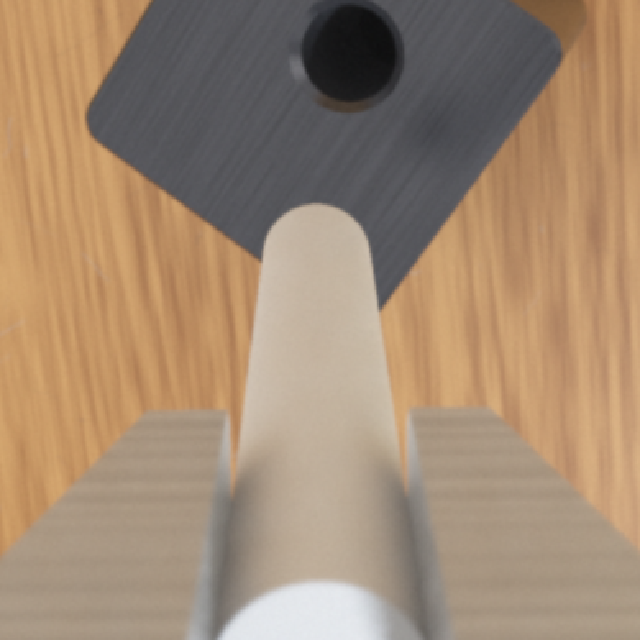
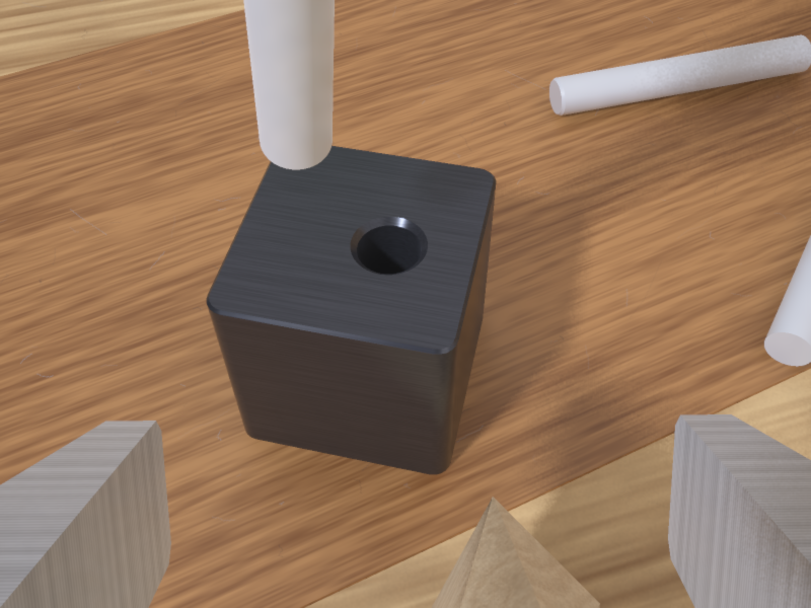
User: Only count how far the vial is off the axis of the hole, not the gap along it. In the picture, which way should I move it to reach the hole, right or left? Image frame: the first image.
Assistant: left
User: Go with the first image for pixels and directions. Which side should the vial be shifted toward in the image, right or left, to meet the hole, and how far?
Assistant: Left, 6.0 mm
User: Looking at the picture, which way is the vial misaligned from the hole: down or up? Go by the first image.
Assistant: Down
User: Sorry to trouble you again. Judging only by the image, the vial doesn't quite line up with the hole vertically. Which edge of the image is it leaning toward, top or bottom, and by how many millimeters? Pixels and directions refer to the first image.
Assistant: Bottom, 18.5 mm
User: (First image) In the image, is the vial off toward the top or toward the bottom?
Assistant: Bottom
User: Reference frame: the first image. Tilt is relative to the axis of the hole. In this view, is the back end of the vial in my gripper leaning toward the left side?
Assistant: No
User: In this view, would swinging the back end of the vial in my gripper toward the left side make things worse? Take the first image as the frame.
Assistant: No
